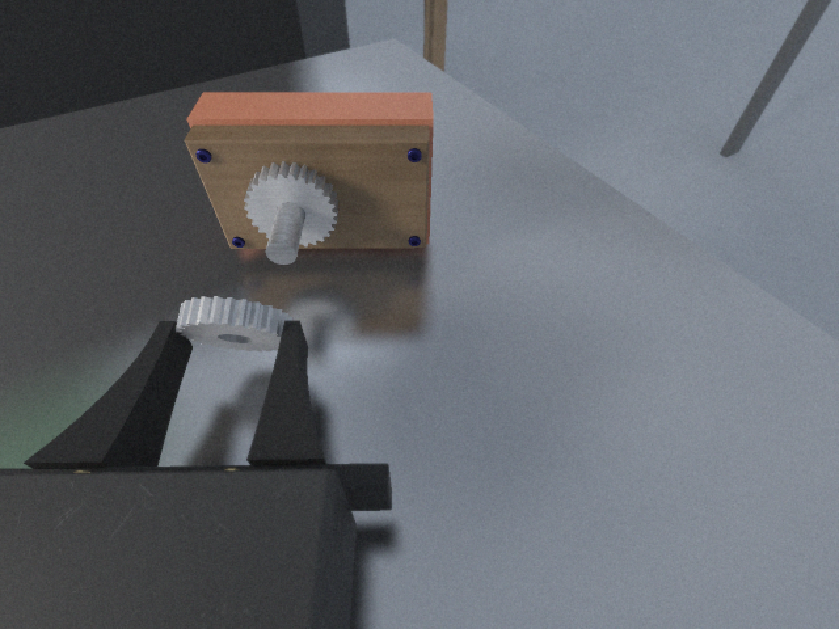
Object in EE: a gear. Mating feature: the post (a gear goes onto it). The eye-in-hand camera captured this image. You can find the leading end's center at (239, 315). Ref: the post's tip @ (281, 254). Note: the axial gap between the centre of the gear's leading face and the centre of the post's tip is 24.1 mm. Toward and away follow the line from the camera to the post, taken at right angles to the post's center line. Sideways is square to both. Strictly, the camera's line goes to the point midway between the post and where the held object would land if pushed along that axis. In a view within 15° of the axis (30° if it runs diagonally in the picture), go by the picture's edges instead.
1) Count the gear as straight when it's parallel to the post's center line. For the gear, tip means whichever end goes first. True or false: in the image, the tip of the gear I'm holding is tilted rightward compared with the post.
False
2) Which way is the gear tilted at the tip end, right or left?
Left
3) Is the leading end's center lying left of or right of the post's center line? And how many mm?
left, 8 mm
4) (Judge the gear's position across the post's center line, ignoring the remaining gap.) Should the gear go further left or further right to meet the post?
right
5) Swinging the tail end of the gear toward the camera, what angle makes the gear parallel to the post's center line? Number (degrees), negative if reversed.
20
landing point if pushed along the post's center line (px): (254, 264)
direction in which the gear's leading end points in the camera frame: [0.04, -0.95, 0.32]
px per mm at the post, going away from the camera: 1.9
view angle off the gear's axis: 74°
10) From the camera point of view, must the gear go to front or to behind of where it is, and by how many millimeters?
To front, 9 mm
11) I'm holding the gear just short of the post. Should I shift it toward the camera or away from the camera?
I should shift it toward the camera.
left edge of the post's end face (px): (265, 249)
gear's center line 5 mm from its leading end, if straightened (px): (236, 326)
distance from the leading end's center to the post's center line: 12 mm
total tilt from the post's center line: 21°
